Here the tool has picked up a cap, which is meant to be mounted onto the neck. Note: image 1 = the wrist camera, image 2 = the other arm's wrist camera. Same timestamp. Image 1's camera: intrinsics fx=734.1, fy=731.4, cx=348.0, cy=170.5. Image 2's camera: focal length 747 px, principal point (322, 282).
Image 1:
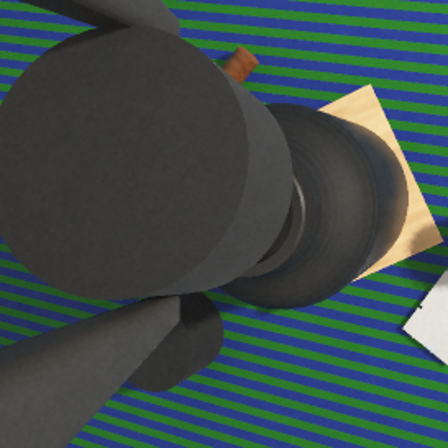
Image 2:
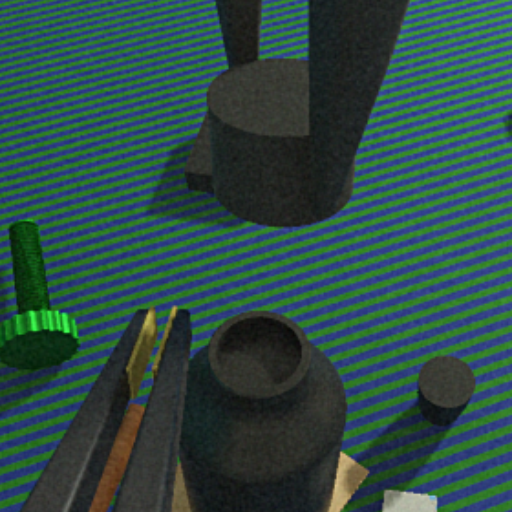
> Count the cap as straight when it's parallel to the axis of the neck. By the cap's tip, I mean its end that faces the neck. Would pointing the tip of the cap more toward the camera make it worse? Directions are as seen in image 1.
No
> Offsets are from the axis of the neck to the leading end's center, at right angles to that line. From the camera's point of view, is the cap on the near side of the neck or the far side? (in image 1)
The near side.
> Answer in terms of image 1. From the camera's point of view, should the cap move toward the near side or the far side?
Toward the far side.
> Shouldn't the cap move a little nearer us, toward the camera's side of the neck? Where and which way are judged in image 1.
No
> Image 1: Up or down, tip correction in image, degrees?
Up 7°
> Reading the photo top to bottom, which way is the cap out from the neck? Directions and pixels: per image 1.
Toward the top
